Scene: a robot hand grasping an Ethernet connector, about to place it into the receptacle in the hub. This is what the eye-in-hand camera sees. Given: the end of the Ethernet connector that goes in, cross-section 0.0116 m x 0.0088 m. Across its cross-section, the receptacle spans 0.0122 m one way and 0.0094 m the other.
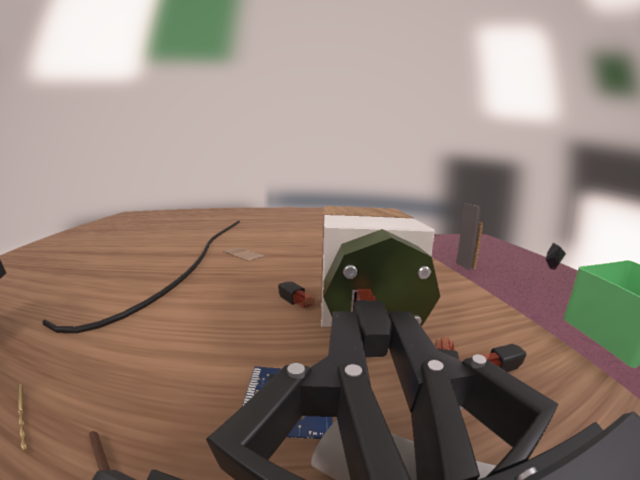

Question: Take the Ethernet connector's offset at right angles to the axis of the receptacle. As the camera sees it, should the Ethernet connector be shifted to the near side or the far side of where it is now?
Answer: the far side
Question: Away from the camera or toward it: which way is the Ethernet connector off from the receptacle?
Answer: toward
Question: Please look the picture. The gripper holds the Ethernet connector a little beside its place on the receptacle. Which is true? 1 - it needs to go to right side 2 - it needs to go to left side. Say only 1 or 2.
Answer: 2
